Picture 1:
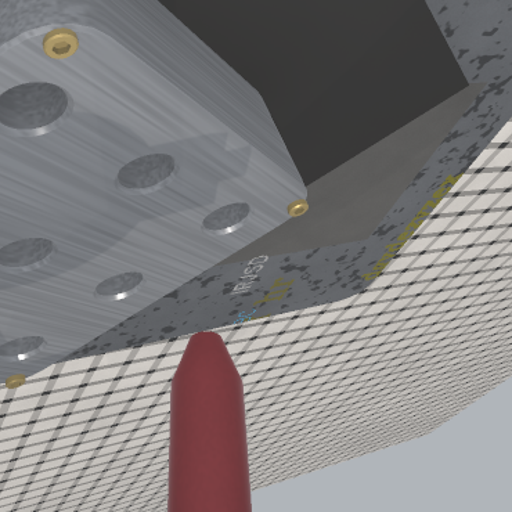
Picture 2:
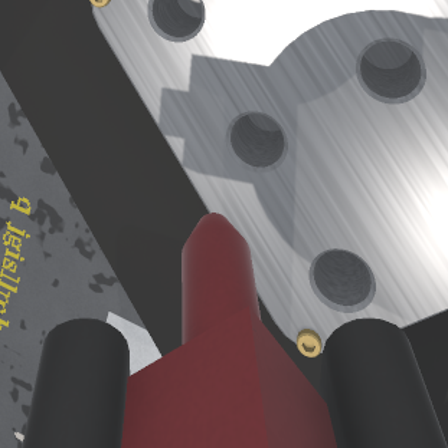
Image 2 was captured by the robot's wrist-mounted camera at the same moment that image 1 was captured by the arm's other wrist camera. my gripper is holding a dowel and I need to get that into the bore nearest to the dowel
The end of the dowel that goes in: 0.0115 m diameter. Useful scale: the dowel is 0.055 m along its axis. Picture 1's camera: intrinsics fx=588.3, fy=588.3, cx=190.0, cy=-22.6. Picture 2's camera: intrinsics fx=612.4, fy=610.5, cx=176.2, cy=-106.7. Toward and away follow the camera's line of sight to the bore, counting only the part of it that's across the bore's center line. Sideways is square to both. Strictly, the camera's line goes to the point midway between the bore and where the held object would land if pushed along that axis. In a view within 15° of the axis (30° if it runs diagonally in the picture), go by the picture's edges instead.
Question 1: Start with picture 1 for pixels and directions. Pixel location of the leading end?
(205, 340)

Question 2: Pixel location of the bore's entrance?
(147, 174)

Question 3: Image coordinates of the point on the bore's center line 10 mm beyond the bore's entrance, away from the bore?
(159, 218)

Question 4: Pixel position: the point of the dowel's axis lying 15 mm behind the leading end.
(208, 446)

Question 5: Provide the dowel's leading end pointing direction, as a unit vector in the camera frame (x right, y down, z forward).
[0.00, -0.51, 0.86]

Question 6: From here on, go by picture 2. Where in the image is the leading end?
(213, 226)

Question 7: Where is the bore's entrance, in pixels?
(256, 142)

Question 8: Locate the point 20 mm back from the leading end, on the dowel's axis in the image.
(221, 325)

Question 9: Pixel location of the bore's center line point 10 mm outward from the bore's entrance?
(248, 161)

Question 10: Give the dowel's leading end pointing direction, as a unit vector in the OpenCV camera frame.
[0.00, -0.19, 0.98]

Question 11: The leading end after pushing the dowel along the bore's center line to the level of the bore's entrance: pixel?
(246, 145)

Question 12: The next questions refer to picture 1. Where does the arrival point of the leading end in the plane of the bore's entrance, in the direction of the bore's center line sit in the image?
(157, 169)

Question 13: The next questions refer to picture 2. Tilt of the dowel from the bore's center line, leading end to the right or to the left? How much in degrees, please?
Left, 18°

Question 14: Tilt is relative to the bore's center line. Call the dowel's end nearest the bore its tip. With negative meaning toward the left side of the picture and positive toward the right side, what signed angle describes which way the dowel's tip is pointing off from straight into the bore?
-18°

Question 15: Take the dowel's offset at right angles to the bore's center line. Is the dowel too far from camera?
Yes

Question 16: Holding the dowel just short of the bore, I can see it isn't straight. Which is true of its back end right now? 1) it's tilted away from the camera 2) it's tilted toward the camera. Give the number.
1

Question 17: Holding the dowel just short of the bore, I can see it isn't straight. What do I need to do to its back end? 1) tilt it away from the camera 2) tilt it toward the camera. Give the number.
2
